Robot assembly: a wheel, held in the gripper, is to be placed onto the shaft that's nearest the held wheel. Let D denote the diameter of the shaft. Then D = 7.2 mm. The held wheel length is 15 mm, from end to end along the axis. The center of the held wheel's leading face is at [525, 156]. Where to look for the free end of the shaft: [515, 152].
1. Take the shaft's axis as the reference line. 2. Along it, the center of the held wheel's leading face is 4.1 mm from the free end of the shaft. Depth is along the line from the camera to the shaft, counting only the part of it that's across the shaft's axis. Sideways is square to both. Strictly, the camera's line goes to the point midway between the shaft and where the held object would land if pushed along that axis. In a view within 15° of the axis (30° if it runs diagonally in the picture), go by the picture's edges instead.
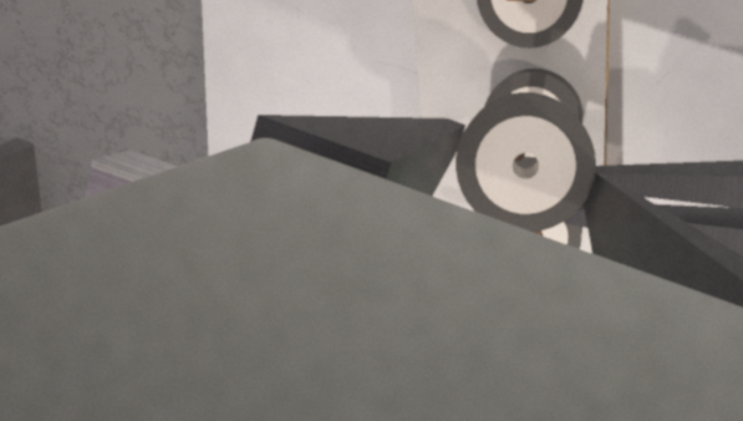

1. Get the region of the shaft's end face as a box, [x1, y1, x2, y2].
[506, 143, 525, 161]
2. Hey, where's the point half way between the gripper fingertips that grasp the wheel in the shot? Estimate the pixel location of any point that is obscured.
[525, 163]
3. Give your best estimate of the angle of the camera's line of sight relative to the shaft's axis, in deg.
20°
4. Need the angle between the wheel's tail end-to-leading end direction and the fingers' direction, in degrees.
0°
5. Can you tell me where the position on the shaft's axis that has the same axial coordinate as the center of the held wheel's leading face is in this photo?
[514, 155]
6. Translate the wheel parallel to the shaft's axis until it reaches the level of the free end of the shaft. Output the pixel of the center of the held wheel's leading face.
[527, 153]
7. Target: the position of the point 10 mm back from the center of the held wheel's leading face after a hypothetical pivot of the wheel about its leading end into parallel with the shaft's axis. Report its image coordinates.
[521, 165]
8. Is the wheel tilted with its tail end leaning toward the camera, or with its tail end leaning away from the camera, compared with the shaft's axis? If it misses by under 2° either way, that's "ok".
Toward
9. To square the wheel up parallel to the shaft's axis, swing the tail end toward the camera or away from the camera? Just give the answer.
Away
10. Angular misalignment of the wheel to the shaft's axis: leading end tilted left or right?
Left
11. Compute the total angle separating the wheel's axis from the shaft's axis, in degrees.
10°
